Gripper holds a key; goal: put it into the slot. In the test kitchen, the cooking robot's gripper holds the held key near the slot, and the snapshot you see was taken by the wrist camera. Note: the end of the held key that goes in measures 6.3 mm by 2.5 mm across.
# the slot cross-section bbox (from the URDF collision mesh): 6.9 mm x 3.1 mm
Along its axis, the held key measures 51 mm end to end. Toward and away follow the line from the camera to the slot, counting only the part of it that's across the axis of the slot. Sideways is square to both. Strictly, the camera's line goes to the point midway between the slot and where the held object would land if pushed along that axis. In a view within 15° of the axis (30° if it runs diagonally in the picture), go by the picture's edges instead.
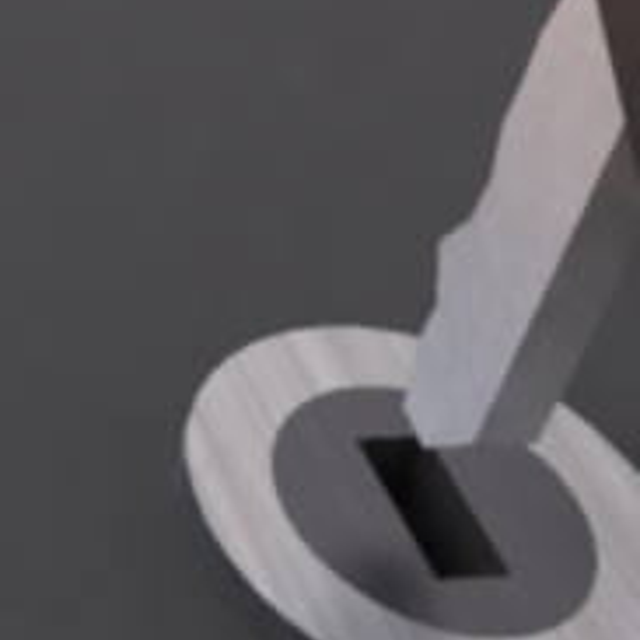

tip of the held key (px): (444, 426)
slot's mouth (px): (431, 506)
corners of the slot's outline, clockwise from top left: (354, 439), (425, 435), (512, 576), (436, 581)
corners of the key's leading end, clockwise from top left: (403, 407), (465, 407), (486, 446), (424, 446)
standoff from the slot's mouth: 4.6 mm
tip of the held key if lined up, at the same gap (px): (463, 429)
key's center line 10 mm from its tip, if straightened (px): (519, 245)
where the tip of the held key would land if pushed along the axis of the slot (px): (413, 503)
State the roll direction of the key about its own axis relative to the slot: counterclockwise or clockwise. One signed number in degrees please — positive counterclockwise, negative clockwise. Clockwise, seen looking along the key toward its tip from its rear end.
-3
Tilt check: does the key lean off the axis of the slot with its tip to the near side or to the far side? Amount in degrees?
1° to the far side
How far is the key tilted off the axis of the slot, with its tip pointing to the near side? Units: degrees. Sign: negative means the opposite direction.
-1
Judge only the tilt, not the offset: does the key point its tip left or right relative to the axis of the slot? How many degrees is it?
1° left
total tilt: 2°
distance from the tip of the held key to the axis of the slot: 0.7 mm
